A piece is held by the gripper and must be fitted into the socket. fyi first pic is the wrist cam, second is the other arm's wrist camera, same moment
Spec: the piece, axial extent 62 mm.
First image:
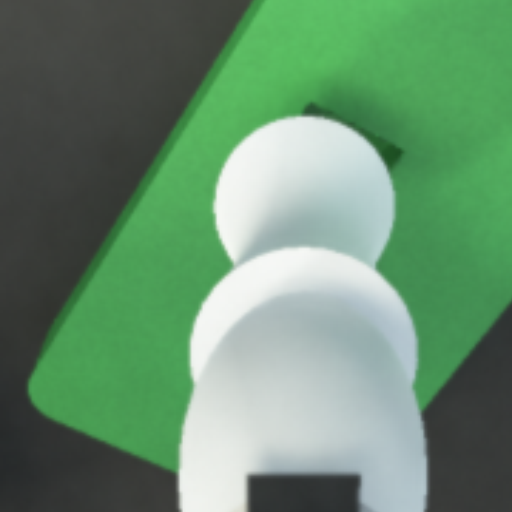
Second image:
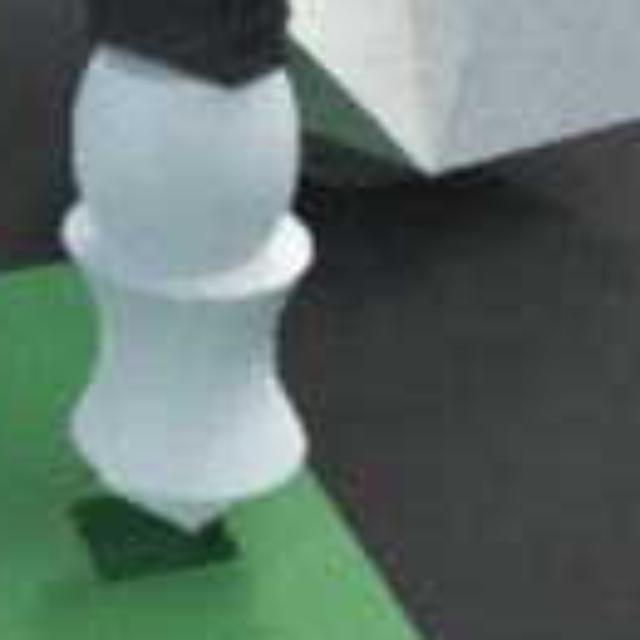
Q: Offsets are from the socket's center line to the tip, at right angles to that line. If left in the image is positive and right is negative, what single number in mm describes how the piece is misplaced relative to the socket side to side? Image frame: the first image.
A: +2.8 mm

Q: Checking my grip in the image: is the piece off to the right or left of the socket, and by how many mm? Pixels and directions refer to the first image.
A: Left, 2.8 mm

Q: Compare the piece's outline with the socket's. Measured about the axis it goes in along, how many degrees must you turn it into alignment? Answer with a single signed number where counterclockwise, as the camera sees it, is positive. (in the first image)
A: -30.2 degrees

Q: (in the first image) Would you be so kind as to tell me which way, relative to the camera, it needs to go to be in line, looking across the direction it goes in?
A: Away from the camera

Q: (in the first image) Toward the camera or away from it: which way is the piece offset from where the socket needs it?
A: Toward

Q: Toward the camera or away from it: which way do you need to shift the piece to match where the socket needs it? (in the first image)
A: Away
